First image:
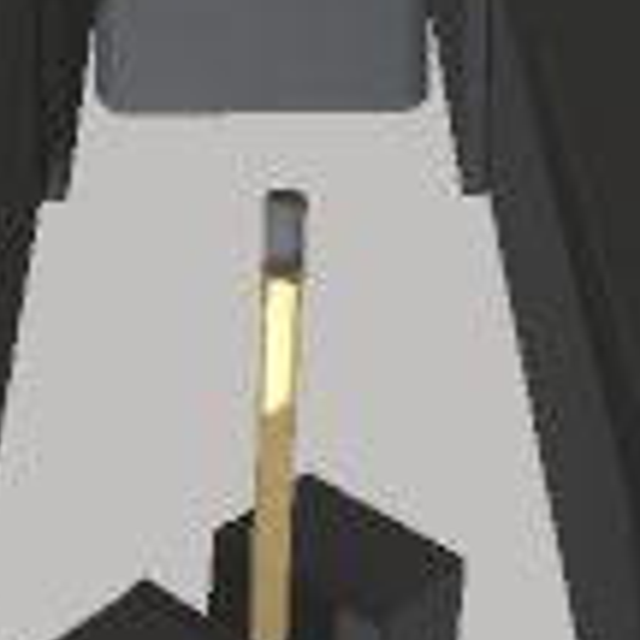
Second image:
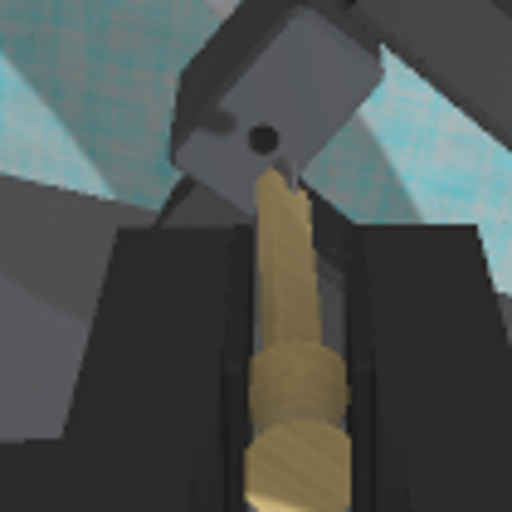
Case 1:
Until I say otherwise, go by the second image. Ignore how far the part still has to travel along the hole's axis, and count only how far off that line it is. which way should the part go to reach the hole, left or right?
left
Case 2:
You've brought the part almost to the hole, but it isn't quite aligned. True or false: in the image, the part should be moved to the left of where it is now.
True
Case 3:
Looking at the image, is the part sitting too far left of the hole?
No
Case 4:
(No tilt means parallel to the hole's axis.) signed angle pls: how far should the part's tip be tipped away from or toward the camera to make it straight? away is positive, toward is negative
-2°
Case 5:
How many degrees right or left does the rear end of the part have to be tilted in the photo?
2° left.
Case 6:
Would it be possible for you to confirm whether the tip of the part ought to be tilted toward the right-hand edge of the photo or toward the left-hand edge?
It ought to be tilted toward the right-hand edge.
